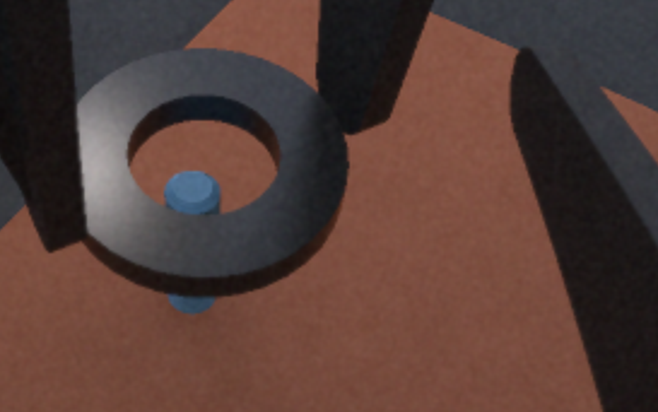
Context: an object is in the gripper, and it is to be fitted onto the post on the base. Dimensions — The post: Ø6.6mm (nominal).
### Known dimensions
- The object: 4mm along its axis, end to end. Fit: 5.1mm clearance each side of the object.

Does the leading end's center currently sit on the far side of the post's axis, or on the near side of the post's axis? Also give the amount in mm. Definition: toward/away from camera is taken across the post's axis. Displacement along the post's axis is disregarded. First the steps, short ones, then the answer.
Leading end at (203, 176), post at (192, 186)
Gap along the axis ≈ 3.3 mm
Pushed straight on, it lands at (202, 195)
Its miss has a component of 8.0 px to the near side
Scale that way ≈ 6.72 px/mm
Offset = 8.0 / 6.72 = 1.2 mm
So: Near side, 1.2 mm

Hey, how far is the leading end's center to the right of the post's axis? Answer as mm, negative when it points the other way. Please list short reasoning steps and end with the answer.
Leading end at (203, 176), post at (192, 186)
Gap along the axis ≈ 3.3 mm
Pushed straight on, it lands at (202, 195)
Its miss has a component of 10.2 px right
Scale that way ≈ 8.66 px/mm
Offset = 10.2 / 8.66 = 1.2 mm
So: +1.2

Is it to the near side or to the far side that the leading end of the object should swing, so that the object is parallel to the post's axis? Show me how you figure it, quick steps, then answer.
Leading end at (203, 176)
10 mm back along its center line: (204, 119)
If it were straight, that would be at (204, 115)
The difference has a component of 3.1 px to the near side
At about 6.94 px/mm, that's 3.1 / 6.94 = 0.4 mm
Its upper end leans asin(0.4 / 10) = 2° that way, so its leading end points to the far side
So: Near side

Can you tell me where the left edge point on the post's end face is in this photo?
(172, 186)

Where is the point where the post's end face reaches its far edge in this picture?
(192, 171)

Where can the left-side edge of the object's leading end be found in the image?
(62, 174)

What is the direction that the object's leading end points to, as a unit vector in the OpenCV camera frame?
[-0.01, 0.67, 0.74]

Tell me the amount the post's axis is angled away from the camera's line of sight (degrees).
39°

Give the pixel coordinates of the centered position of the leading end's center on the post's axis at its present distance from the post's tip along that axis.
(192, 168)
